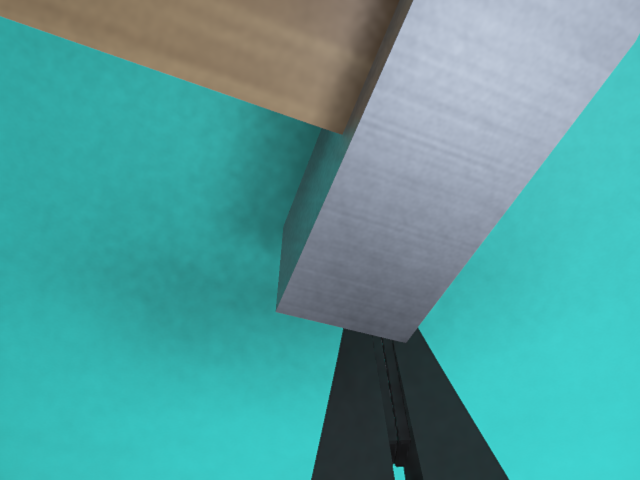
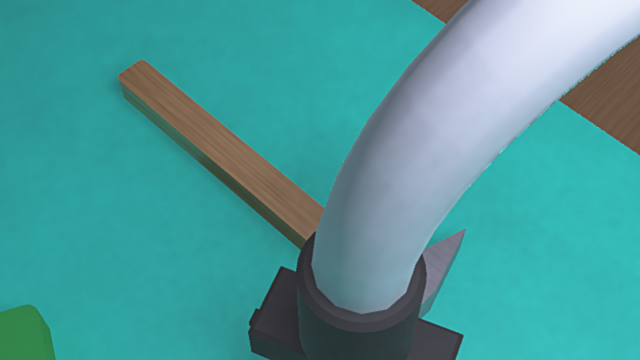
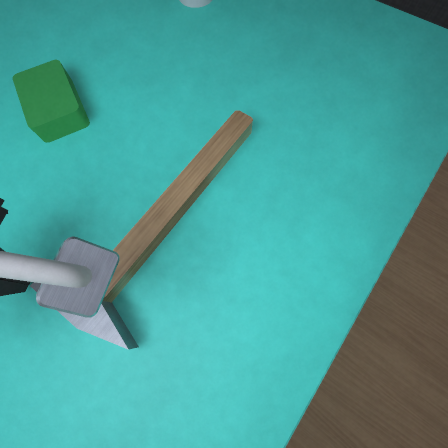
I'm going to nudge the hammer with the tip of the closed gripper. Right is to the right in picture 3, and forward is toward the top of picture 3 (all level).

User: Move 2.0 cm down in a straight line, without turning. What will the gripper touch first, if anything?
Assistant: The table
